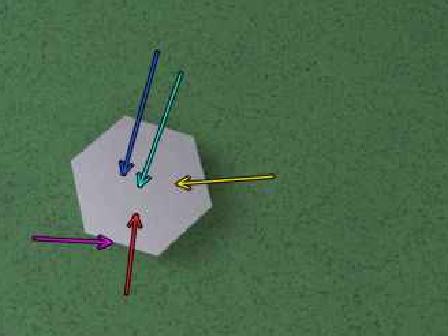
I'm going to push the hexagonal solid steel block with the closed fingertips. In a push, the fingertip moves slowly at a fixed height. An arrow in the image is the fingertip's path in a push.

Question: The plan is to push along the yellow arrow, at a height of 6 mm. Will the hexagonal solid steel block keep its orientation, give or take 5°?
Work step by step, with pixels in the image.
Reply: The push goes from (273, 176) to (177, 183).
In the image, it goes mostly left.
The center of mass is at (139, 187).
The push's line passes through the center of mass.
Pushing left, through the center of mass, slides it with almost no turn.
Answer: Yes
